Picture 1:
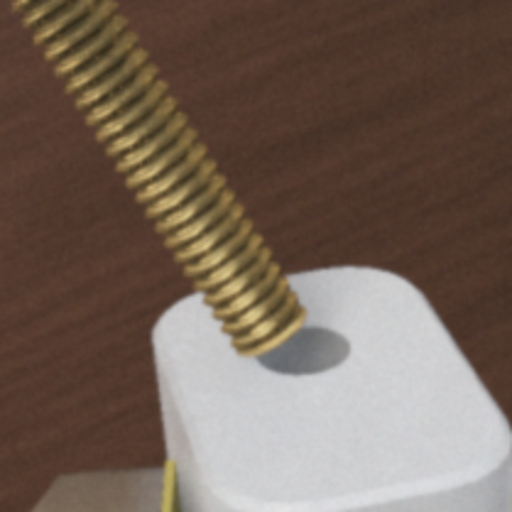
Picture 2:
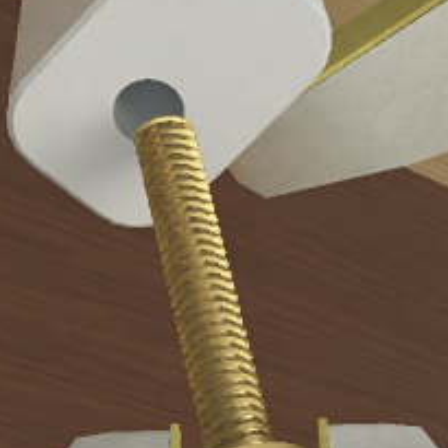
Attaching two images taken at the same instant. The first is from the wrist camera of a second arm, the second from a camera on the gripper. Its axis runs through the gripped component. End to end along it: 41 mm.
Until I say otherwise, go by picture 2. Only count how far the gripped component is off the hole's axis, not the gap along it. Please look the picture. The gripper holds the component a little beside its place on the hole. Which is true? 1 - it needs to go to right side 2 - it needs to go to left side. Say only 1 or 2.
2

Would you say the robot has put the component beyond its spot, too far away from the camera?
Yes

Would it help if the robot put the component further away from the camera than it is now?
No

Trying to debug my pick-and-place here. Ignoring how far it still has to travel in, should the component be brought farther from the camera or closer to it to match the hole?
Closer

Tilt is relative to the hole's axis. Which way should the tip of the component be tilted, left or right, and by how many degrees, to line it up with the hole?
Right, 8 degrees

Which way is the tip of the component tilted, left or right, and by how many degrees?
Left, 8 degrees

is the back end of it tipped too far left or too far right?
right

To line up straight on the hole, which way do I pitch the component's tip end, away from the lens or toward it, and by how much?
Away from the lens, 26°
